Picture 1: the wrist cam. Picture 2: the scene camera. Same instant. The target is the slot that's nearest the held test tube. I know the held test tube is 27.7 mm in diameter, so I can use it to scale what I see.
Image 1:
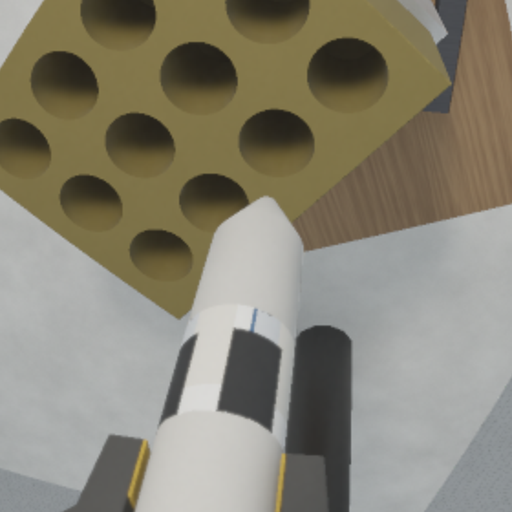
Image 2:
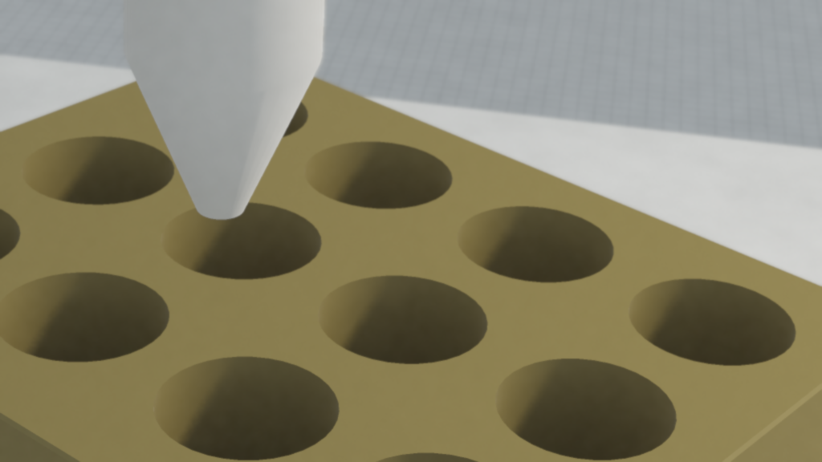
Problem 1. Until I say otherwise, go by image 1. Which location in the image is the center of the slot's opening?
(276, 144)
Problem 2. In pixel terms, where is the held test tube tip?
(266, 205)
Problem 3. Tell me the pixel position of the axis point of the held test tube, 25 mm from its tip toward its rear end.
(257, 251)
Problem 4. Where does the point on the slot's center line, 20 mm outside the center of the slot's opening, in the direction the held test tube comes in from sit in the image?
(270, 170)
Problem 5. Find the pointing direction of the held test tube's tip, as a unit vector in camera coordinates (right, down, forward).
[0.08, -0.54, 0.84]
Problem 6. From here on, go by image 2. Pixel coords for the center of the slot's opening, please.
(246, 406)
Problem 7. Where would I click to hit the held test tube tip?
(220, 208)
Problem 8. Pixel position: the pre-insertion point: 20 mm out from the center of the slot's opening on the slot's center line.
(250, 295)
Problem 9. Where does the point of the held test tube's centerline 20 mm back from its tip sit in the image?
(222, 83)
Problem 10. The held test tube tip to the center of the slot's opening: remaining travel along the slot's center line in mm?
34.8 mm
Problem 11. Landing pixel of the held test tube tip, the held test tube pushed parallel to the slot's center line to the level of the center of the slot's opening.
(216, 406)
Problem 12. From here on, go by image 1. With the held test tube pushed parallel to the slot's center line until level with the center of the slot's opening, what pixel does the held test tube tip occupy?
(276, 155)
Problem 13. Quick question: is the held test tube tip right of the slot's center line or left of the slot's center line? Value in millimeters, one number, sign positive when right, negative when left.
1.0
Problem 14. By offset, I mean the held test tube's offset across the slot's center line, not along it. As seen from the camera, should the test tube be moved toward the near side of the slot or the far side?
near
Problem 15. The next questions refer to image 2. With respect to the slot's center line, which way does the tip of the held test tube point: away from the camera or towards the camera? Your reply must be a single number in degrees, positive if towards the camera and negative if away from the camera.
0.0
